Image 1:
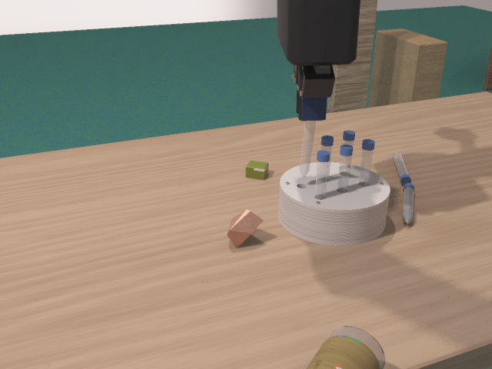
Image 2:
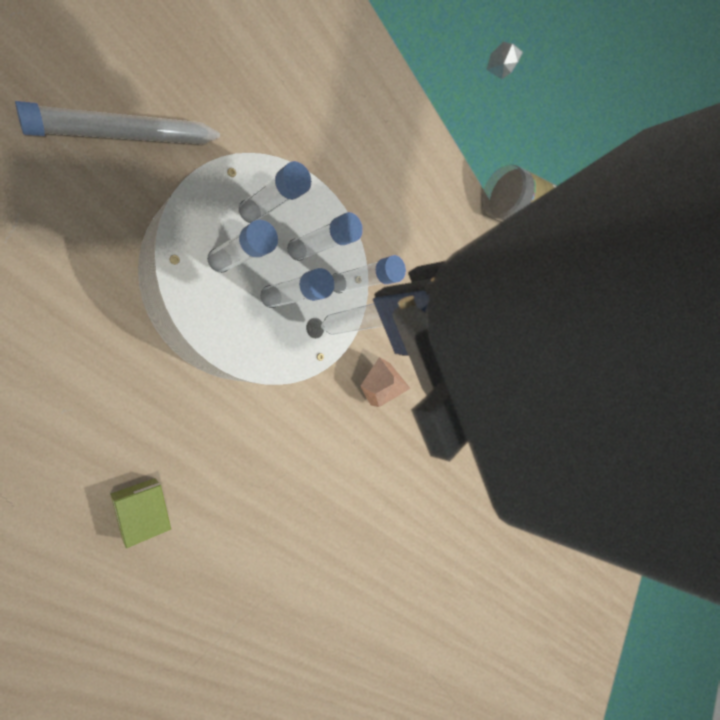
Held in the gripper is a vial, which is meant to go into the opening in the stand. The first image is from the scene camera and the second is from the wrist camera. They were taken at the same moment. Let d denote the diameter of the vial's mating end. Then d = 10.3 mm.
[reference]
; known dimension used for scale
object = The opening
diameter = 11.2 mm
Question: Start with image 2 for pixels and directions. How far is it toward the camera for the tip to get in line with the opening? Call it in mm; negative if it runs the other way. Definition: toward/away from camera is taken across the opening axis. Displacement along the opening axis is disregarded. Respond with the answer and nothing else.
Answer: -0.7
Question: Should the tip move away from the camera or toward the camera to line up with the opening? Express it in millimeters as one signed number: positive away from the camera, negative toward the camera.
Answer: 0.7
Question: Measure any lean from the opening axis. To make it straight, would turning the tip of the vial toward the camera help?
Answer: Yes
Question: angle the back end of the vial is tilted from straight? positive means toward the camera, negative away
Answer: +2°
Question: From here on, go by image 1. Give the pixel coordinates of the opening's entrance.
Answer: (302, 185)
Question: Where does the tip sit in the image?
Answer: (303, 177)
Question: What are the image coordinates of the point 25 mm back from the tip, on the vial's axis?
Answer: (306, 154)
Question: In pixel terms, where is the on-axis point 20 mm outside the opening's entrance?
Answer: (303, 168)
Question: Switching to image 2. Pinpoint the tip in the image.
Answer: (323, 326)
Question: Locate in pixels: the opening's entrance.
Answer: (315, 328)
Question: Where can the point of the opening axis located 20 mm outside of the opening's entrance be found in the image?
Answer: (336, 325)
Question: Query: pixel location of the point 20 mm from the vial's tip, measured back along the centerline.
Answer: (344, 322)
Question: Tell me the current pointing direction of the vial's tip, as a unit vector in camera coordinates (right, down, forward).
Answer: [-0.56, 0.04, 0.83]
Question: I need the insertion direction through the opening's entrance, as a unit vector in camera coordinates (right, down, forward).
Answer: [-0.60, -0.01, 0.80]
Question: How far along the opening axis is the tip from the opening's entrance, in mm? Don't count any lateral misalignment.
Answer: 9.1 mm
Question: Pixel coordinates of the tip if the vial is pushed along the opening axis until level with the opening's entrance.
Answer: (314, 327)
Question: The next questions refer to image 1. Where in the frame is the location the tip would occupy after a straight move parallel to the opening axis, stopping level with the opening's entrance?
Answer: (302, 185)
